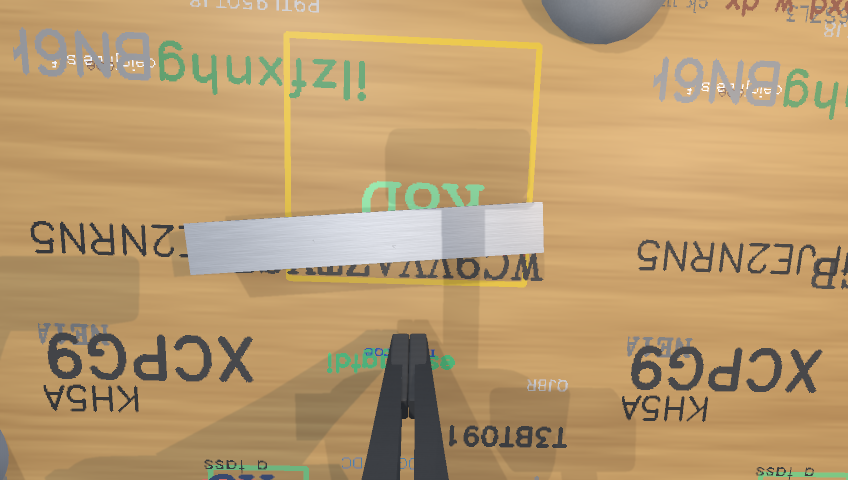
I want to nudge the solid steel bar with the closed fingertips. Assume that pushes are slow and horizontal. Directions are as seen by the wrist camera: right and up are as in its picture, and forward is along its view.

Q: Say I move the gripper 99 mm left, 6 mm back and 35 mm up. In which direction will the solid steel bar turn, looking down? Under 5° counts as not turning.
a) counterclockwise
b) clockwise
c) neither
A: c
